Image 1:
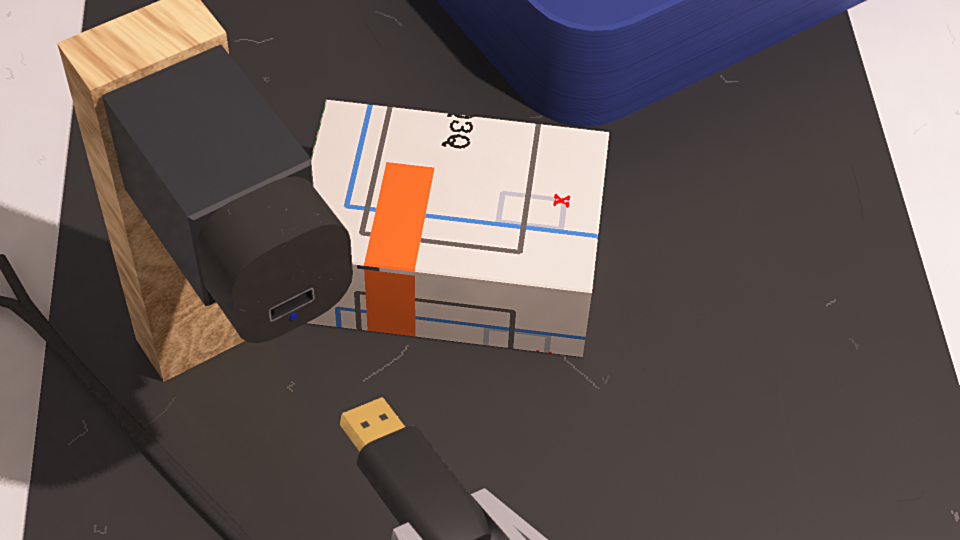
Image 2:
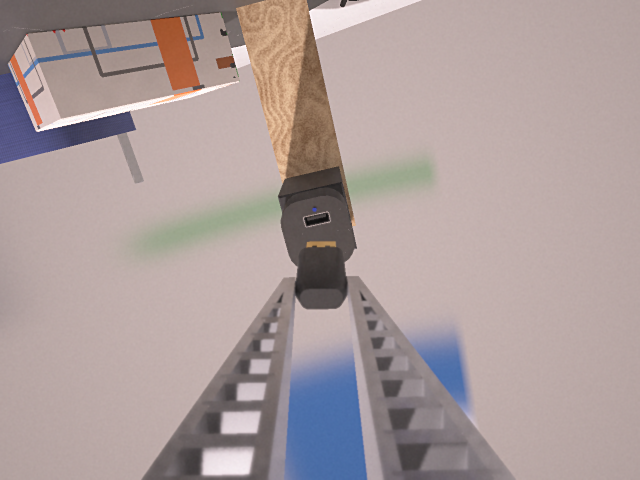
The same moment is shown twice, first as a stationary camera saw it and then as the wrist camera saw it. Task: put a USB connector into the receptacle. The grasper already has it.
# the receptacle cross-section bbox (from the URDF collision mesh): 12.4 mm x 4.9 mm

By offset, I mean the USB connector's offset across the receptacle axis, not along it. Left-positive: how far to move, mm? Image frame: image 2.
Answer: 2.2 mm
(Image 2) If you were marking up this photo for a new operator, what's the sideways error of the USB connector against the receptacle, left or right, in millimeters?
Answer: Right, 2.2 mm
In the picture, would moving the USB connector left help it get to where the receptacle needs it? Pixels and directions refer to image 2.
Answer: Yes
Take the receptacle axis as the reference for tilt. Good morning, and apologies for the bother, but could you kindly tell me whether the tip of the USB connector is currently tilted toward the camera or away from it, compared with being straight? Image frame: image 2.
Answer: Toward
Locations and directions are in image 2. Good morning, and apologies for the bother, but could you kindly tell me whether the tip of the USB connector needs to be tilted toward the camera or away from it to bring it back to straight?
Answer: Away
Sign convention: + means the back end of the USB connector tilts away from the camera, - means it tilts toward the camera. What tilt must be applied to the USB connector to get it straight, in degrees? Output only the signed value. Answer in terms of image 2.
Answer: -2
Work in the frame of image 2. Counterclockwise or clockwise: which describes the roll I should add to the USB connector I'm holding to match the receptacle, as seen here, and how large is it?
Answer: Counterclockwise, 12°.
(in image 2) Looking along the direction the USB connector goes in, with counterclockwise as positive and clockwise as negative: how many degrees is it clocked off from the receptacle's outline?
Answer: -12°
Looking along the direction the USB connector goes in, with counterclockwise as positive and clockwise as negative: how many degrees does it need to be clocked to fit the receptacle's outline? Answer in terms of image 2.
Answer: 12°
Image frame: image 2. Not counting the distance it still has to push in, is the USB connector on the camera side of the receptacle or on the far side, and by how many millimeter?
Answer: On the far side, 0.7 mm.
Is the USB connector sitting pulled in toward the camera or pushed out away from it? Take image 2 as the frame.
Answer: Pushed out away from the camera, 0.7 mm.
